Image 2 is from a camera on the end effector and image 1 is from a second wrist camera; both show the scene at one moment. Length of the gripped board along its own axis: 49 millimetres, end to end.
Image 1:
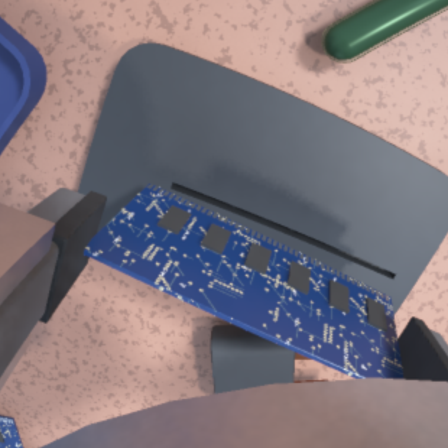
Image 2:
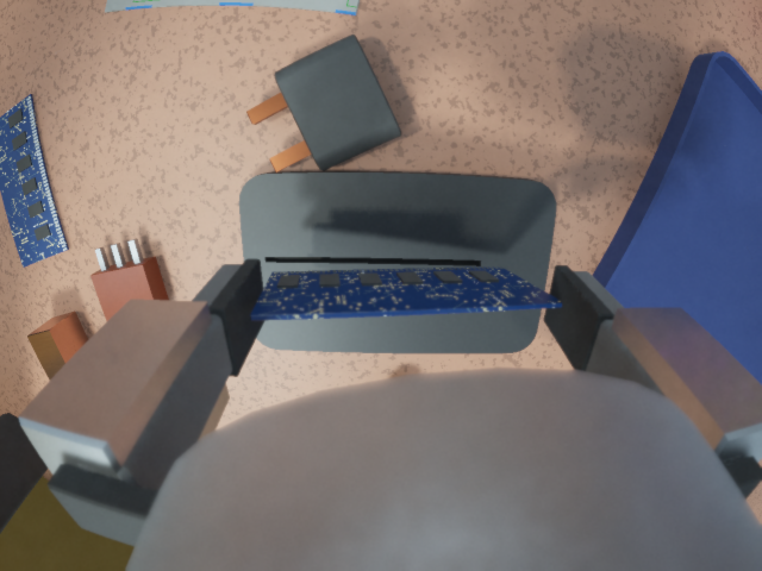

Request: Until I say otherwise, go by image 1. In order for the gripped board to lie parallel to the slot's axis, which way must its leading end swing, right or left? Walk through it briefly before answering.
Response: Leading end at [273, 241]
30 mm back along its center line: [260, 288]
If it were straight, that would be at [279, 286]
The difference has a component of 18.9 px left
At about 3.55 px/mm, that's 18.9 / 3.55 = 5.3 mm
Its rear end leans asin(5.3 / 30) = 10° that way, so its leading end points right
So: left
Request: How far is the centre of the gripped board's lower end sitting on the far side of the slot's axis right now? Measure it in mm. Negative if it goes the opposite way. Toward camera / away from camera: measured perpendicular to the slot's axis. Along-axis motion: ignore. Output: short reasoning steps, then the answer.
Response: Image 1: leading end at [273, 241], slot at [291, 232]
Image 2: leading end at [391, 270], slot at [372, 260]
Let g be the gap along the axis, d the offset away from image 1's camera, and s the offset to the right in image 1
s ≈ -6.9 mm
In image 1 it looks 1.6 mm out along the axis: 0.41 g + 0.91 d + 0.05 s = 1.6
In image 2 it looks 3.1 mm out along the axis: 0.31 g - 0.73 d + 0.62 s = 3.1
Solving: g = 14.0 mm, d = -4.2 mm
So: -4.2
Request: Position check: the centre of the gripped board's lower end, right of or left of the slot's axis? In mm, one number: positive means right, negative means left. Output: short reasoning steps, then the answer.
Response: Leading end at [273, 241], slot at [291, 232]
Gap along the axis ≈ 13.9 mm
Pushed straight in, it lands at [271, 225]
Its miss has a component of 18.7 px left
Scale that way ≈ 2.71 px/mm
Offset = 18.7 / 2.71 = 6.9 mm
So: -6.9
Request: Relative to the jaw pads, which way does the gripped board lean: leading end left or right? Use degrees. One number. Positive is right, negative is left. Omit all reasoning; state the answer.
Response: 8
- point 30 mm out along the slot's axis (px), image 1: [300, 271]
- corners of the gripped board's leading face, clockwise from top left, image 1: [156, 185], [385, 294], [383, 297], [154, 189]
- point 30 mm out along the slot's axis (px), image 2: [369, 286]
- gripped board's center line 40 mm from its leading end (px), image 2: [413, 302]
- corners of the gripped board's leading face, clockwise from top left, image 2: [278, 271], [495, 266], [495, 270], [278, 275]
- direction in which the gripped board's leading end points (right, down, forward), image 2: [-0.14, -0.27, 0.95]
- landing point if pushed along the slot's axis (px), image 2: [391, 259]
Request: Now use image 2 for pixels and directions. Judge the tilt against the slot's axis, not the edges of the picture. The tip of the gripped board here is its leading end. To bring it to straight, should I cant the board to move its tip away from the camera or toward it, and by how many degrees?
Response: Tip toward the camera, 6°
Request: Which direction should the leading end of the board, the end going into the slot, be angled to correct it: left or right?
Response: right
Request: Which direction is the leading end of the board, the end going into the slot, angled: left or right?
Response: left
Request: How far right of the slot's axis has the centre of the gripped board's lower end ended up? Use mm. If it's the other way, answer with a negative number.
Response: 8.0
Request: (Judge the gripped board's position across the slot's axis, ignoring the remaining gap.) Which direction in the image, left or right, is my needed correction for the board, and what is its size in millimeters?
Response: Left, 8.0 mm
